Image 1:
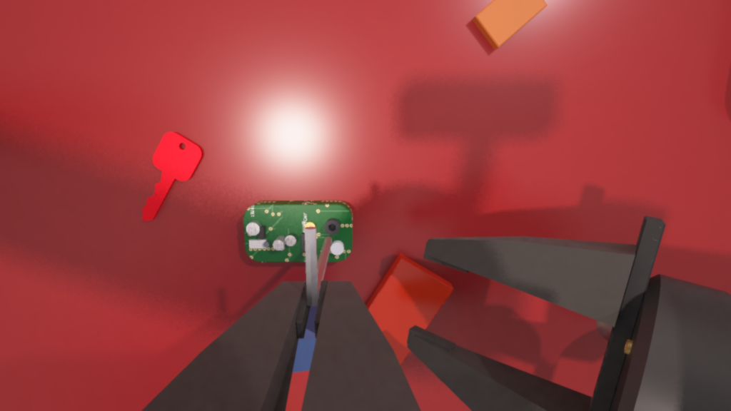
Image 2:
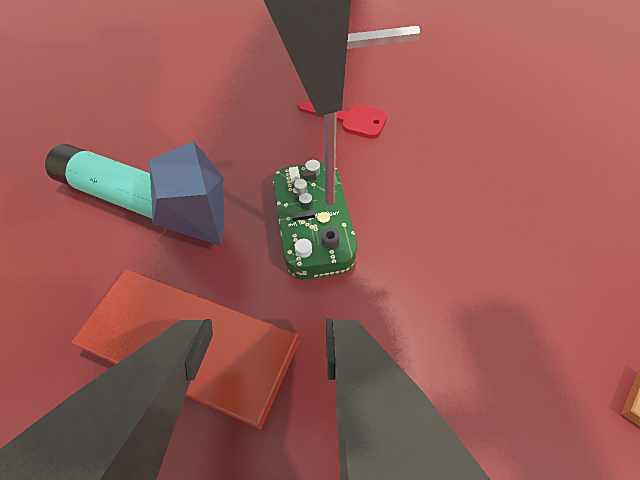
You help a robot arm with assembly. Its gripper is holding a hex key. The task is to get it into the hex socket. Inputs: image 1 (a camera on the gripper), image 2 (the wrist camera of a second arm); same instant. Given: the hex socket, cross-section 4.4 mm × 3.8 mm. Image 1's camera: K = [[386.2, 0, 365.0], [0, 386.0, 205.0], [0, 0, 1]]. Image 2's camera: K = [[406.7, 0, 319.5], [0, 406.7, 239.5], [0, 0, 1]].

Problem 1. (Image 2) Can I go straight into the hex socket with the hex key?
Yes. It's lined up and straight, so guide it straight in.
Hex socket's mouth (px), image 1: (332, 227)
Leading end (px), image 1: (328, 239)
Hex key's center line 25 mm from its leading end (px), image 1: (324, 256)
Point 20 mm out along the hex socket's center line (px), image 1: (329, 237)
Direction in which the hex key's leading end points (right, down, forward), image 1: [-0.02, -0.19, 0.98]
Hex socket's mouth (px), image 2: (330, 234)
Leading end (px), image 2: (330, 202)
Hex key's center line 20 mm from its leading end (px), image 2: (330, 167)
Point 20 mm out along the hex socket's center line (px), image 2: (330, 207)
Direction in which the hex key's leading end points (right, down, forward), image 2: [0.02, 0.54, 0.84]
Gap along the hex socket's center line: 23.4 mm
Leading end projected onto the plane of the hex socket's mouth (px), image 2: (330, 234)
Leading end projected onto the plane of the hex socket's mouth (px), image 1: (332, 227)
